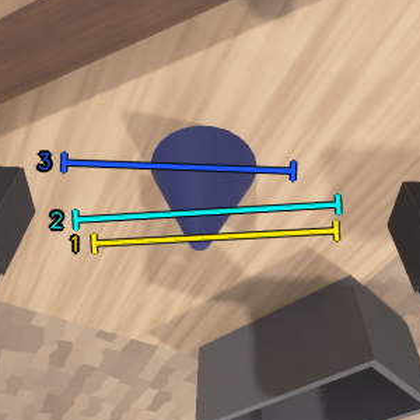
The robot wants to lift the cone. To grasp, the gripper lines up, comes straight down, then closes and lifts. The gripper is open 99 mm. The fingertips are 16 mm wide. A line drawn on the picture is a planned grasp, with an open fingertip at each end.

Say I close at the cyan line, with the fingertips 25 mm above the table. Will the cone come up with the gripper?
Yes.
